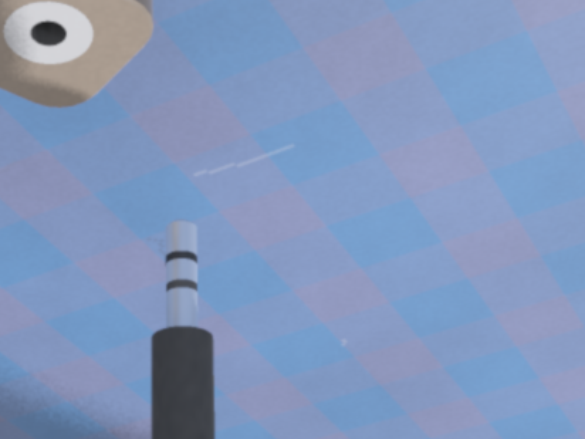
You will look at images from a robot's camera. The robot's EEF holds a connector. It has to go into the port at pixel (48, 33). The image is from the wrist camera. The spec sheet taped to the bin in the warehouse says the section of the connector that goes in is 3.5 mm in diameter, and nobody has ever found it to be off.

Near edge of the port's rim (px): x=47, y=20
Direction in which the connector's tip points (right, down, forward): [-0.01, -0.93, 0.38]
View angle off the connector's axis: 63°
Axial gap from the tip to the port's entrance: 11.0 mm
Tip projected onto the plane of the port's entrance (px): x=177, y=146

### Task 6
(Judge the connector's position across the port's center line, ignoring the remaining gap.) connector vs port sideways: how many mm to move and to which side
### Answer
14.1 mm, left

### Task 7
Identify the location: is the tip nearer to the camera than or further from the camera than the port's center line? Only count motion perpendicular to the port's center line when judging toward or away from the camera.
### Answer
Further

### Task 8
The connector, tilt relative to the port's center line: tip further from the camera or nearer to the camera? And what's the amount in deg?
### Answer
Nearer, 8°

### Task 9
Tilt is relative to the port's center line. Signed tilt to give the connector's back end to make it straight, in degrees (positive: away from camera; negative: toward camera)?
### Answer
-8°

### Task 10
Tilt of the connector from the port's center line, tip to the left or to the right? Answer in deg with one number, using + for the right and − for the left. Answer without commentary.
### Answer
+1

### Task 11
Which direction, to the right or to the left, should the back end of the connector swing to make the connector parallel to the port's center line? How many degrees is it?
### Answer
Right, 1°
